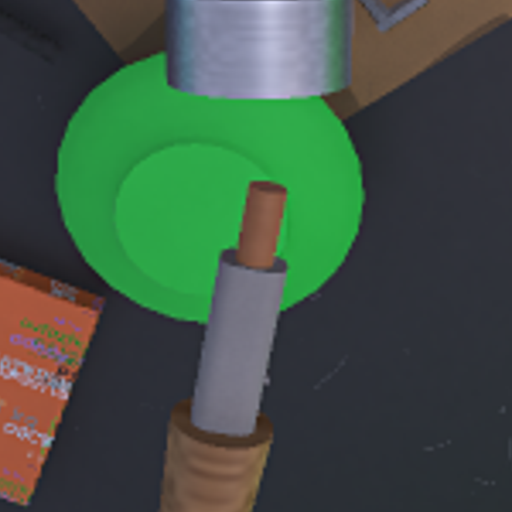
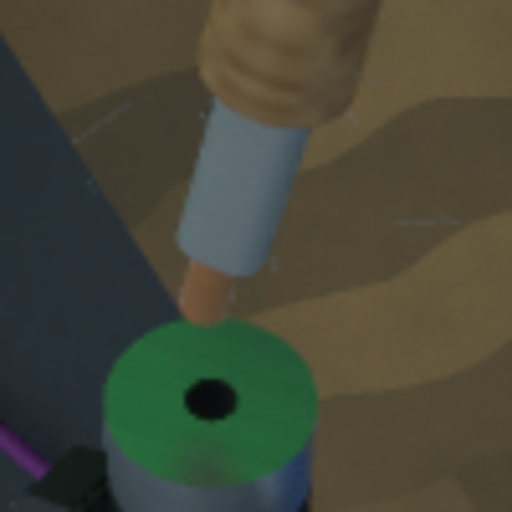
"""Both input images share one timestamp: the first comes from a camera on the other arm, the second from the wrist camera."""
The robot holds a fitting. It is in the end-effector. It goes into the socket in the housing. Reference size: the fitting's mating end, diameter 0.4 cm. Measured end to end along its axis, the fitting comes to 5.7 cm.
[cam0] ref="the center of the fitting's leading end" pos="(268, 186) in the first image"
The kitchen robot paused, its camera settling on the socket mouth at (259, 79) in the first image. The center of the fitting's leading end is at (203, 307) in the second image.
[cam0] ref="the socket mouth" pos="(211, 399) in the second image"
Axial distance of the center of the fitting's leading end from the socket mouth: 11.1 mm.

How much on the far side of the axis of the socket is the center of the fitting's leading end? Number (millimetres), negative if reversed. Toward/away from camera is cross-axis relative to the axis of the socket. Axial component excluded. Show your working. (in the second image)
The second image: leading end at (203, 307), socket at (211, 399)
The first image: leading end at (268, 186), socket at (259, 79)
Let g be the gap along the axis, d the offset away from the second image's camera, and s the offset to the right in the second image
s ≈ -0.7 mm
In the second image it looks 7.4 mm out along the axis: 0.61 g + 0.79 d = 7.4
In the first image it looks 10.8 mm out along the axis: 0.98 g - 0.18 d - 0.07 s = 10.8
Solving: g = 11.1 mm, d = 0.8 mm
Final answer: +0.8

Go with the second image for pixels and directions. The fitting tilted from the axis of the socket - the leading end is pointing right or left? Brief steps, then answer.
Leading end at (203, 307)
30 mm back along its center line: (286, 41)
If it were straight, that would be at (206, 24)
The difference has a component of 79.8 px right
At about 14.6 px/mm, that's 79.8 / 14.6 = 5.5 mm
Its tail end leans asin(5.5 / 30) = 11° that way, so its leading end points left
Final answer: left
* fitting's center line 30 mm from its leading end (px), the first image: (218, 442)
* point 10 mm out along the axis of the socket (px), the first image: (259, 177)
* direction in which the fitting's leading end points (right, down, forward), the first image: [0.18, -0.91, -0.38]
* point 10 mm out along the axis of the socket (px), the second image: (212, 323)
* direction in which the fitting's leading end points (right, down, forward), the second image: [-0.24, 0.58, 0.78]
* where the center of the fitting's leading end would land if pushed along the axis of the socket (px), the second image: (202, 392)
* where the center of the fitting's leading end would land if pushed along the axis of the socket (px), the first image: (268, 78)

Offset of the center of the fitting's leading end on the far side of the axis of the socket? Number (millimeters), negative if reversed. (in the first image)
+0.5
